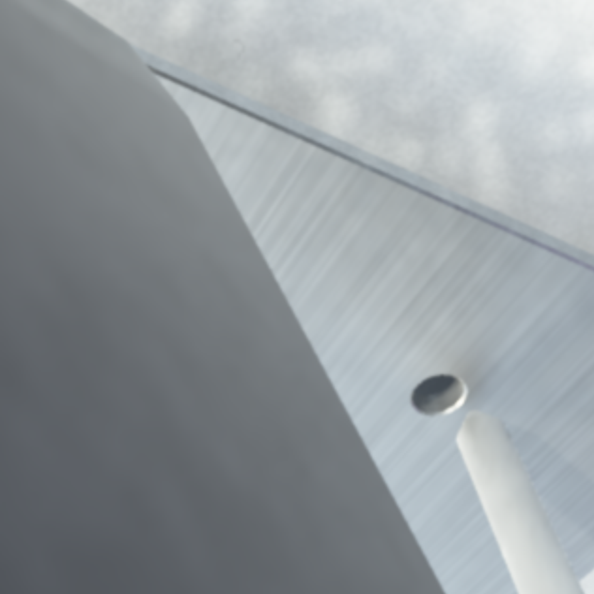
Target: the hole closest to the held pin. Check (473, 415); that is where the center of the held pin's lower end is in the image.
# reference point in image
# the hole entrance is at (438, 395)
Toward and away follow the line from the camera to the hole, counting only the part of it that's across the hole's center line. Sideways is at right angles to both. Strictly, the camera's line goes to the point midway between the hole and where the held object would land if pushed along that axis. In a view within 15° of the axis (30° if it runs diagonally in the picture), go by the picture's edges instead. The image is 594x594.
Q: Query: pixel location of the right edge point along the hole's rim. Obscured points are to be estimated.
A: (463, 386)
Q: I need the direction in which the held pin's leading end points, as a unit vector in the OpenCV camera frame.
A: [-0.01, -0.65, 0.76]
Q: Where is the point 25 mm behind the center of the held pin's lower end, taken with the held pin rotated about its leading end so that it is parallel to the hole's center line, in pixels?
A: (533, 566)
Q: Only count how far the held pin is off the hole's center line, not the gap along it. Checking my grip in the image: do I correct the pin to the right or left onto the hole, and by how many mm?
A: Left, 3.1 mm
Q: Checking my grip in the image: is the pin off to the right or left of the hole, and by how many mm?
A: Right, 3.1 mm
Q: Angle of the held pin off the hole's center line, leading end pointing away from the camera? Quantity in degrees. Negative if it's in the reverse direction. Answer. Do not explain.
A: 0
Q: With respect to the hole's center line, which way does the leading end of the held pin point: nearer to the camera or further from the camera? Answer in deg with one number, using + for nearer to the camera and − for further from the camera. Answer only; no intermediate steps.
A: 0
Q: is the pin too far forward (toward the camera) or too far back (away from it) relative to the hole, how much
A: too far back, 3.9 mm
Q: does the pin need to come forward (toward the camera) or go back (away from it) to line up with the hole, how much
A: forward, 3.9 mm
